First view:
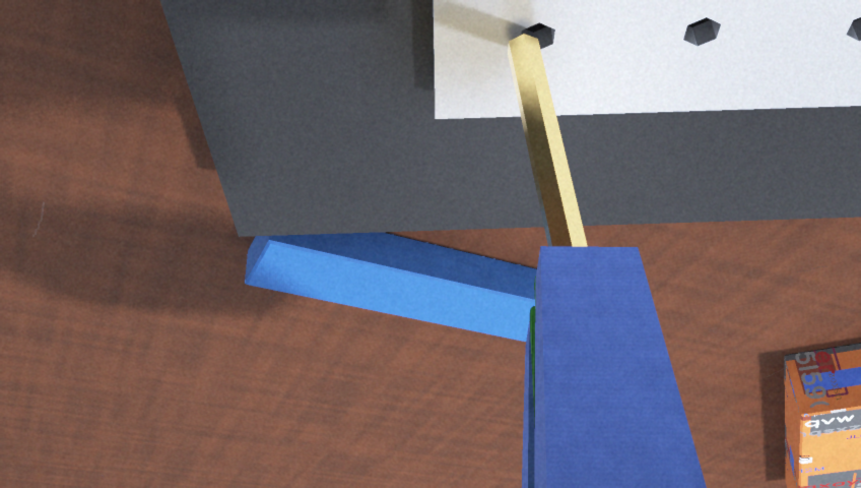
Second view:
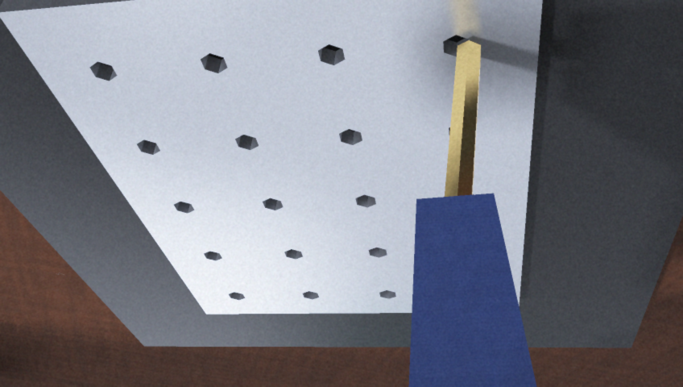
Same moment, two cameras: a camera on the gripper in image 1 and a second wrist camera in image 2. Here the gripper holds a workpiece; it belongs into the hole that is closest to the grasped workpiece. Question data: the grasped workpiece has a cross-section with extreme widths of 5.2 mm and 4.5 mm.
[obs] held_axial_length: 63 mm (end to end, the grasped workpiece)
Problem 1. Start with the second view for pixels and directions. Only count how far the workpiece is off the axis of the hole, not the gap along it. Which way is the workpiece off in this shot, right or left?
It's off to the right.

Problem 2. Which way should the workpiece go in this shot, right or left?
It should go left.

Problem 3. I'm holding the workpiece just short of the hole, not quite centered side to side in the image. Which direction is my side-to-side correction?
Leftward.

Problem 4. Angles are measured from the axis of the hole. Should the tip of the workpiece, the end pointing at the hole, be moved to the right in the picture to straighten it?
No

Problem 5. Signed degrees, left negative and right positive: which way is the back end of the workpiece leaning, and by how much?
-4°

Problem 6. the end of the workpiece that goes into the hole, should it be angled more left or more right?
left
